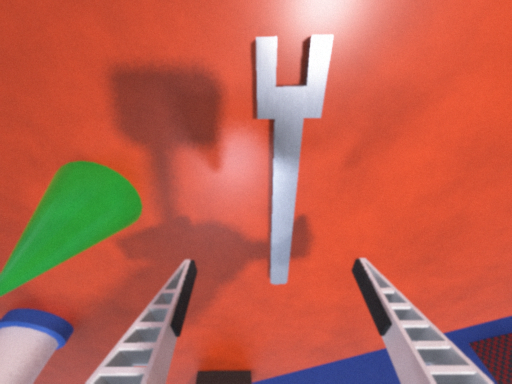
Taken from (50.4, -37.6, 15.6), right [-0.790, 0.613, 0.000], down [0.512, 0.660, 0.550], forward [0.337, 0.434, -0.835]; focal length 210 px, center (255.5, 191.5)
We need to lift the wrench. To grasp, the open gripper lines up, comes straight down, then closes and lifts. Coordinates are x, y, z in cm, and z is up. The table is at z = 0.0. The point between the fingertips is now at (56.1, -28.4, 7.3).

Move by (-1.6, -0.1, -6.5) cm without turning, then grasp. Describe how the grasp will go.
It's held firmly, and lifts cleanly.

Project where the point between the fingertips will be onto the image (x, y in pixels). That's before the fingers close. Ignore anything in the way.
(283, 191)

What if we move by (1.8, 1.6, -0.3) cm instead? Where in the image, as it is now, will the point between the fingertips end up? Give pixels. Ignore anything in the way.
(266, 283)

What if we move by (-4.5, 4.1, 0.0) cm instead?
(370, 269)

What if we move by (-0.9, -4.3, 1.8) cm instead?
(237, 241)

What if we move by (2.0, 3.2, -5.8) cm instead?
(271, 239)

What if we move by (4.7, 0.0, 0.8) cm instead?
(215, 303)

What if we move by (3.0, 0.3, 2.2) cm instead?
(237, 319)

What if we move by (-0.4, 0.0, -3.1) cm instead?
(275, 227)

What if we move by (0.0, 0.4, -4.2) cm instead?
(273, 222)
